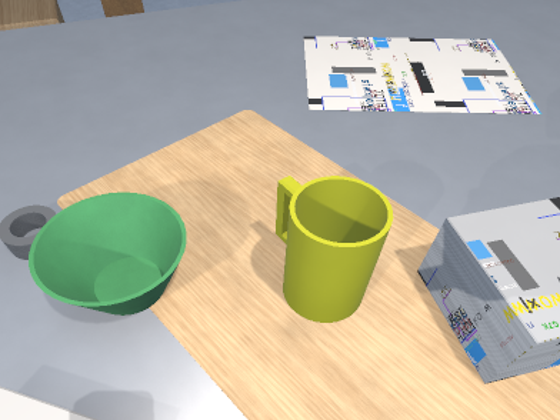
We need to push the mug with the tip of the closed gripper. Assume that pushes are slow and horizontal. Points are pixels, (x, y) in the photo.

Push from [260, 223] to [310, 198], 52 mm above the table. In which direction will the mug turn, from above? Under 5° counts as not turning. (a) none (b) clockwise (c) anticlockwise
b
